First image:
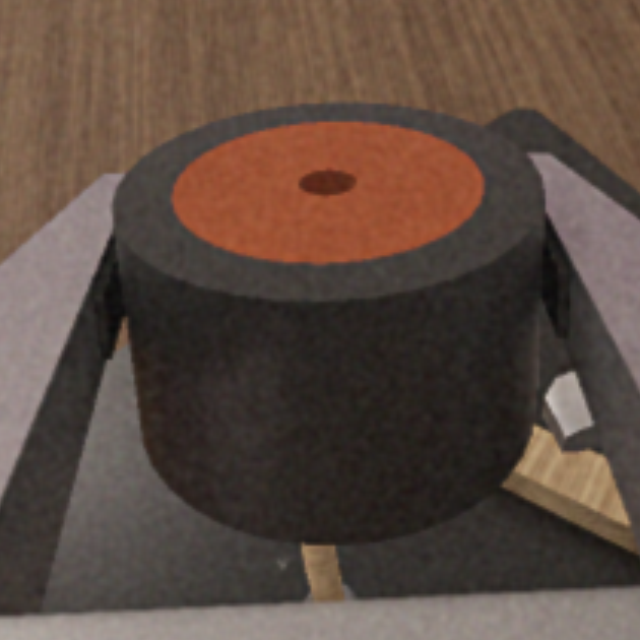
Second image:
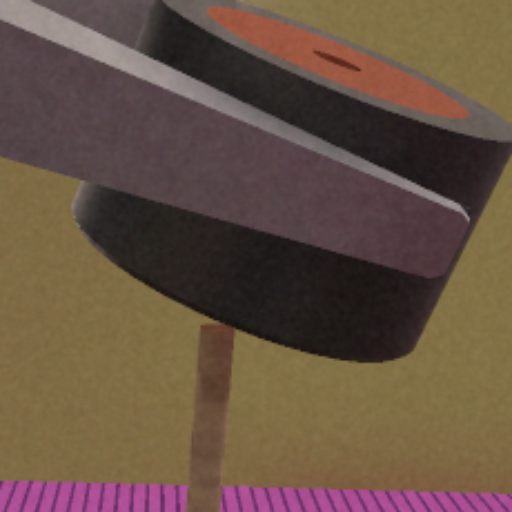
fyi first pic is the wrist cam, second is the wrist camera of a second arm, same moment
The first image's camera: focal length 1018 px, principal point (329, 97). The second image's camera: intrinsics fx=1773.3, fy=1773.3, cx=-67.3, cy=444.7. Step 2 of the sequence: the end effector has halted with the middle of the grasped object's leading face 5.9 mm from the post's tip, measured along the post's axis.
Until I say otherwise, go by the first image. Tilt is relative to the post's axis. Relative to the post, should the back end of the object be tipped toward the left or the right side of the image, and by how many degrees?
Toward the left side, 5.7 degrees
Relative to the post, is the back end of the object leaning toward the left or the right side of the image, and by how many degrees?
Toward the right side, 5.7 degrees
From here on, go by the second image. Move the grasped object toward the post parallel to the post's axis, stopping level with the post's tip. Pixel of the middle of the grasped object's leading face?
(234, 338)
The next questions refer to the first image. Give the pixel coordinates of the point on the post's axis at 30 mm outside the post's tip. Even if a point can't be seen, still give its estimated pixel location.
(255, 245)
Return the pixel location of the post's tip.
(300, 459)
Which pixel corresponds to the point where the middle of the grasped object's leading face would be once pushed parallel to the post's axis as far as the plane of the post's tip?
(342, 436)
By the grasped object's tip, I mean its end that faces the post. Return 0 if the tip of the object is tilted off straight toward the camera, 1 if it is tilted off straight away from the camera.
0
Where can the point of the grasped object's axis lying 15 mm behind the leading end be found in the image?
(330, 256)
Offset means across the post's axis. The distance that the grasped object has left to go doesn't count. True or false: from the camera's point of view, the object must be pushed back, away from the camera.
False
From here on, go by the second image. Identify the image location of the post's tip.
(217, 327)
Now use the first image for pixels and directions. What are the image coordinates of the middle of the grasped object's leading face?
(337, 401)
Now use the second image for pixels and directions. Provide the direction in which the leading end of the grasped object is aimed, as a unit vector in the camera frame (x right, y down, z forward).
[-0.33, 0.86, 0.39]
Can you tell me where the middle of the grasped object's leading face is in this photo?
(239, 277)
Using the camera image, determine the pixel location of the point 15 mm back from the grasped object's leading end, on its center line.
(305, 132)
